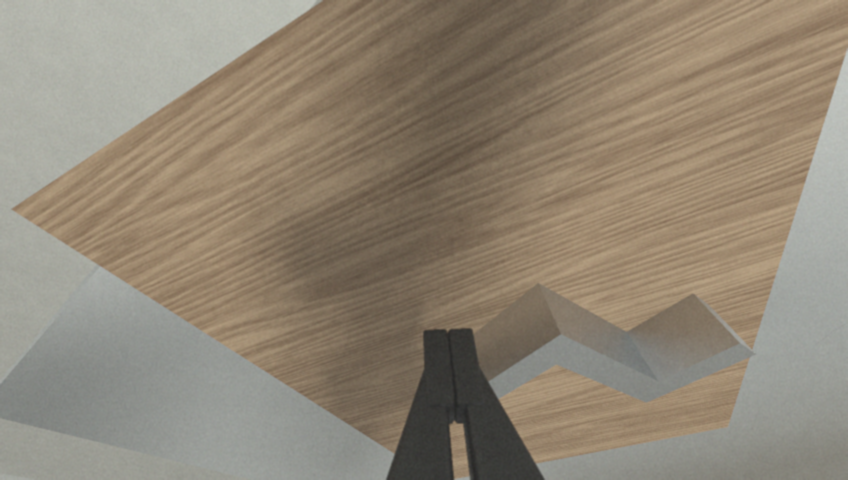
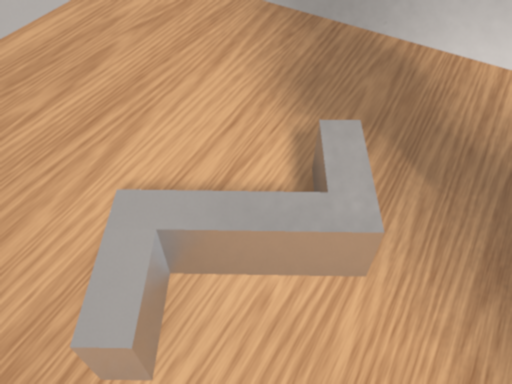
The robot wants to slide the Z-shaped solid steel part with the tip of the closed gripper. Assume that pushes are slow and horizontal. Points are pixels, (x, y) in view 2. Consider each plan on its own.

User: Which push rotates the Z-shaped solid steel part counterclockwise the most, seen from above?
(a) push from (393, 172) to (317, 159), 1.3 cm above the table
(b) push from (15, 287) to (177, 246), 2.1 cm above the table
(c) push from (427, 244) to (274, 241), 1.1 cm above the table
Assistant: (a)

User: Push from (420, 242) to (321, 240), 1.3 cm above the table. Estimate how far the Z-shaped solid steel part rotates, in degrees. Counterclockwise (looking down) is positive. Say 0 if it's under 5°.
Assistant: 0

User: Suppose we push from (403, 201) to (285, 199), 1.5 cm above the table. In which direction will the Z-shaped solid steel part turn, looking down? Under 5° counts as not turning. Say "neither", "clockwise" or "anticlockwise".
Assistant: anticlockwise

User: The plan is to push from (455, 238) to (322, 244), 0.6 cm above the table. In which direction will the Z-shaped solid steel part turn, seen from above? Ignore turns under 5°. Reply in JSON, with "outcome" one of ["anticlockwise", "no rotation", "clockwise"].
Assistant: {"outcome": "no rotation"}

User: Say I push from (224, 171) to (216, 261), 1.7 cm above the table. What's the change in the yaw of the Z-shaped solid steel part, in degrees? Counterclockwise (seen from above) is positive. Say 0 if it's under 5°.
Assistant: 25

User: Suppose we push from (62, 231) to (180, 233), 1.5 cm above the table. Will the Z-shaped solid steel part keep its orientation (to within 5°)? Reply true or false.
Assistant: true
